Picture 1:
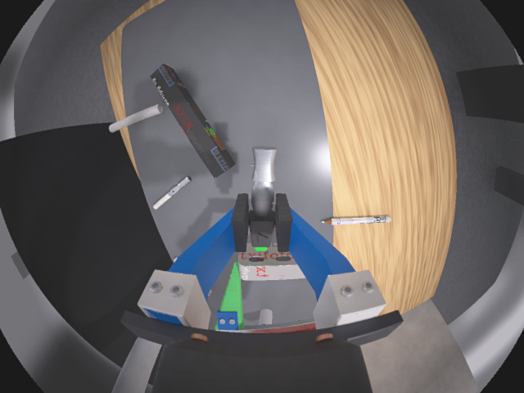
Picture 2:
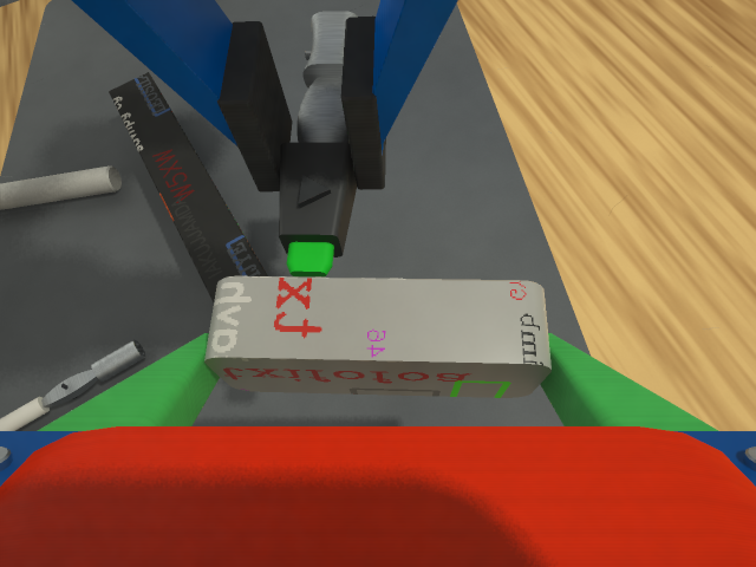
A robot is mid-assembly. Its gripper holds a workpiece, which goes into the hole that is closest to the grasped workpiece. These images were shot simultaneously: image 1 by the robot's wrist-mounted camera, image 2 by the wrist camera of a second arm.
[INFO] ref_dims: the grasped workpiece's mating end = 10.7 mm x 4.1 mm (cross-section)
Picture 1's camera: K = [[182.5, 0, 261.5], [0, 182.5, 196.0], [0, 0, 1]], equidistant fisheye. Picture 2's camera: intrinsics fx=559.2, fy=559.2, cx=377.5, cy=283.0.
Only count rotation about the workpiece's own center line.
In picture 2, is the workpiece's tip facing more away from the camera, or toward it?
Toward
